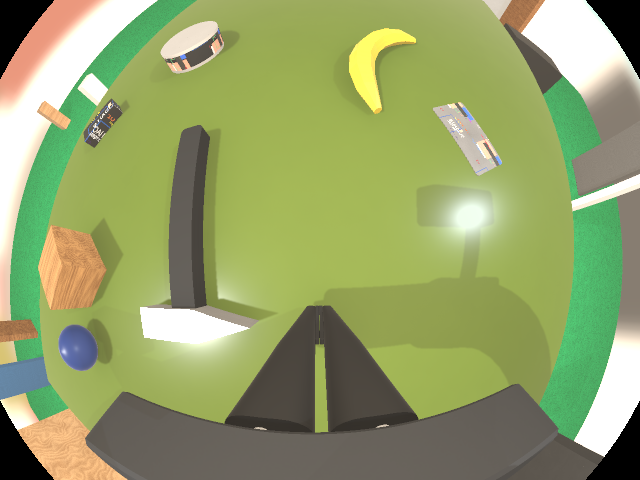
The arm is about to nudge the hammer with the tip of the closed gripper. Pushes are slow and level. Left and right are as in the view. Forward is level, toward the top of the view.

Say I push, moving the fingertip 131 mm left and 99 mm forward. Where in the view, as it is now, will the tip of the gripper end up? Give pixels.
[173, 184]

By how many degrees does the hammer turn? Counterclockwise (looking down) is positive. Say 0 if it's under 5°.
21
